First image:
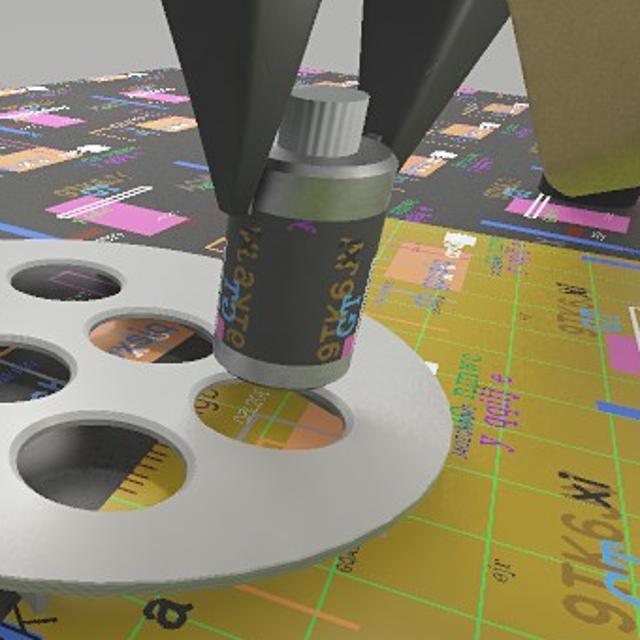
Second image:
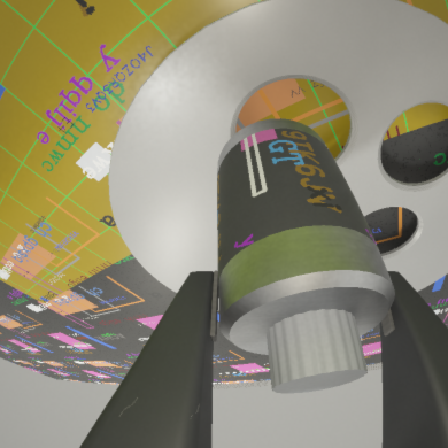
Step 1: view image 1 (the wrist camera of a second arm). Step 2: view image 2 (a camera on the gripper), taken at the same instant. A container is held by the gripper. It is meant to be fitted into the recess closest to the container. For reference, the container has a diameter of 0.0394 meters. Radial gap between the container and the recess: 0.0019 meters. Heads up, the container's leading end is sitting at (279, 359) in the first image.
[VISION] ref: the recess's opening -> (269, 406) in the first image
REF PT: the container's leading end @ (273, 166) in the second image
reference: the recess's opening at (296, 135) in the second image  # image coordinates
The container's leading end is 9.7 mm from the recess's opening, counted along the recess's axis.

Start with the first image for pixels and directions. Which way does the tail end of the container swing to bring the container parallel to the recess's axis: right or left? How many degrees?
right, 1 degree

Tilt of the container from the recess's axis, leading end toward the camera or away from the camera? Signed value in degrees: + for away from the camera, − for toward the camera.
4

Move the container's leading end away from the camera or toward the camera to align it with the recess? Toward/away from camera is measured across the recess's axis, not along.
toward

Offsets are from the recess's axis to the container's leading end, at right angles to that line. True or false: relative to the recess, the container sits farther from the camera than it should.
True
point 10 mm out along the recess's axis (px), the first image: (276, 375)
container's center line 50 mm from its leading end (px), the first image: (310, 185)
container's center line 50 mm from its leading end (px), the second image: (303, 291)
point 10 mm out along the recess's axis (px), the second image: (300, 149)
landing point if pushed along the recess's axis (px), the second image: (271, 151)
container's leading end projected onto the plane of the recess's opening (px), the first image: (273, 389)

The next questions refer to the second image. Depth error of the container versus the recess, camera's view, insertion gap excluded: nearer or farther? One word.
farther

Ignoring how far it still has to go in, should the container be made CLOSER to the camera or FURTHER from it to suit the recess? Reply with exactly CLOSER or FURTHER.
CLOSER
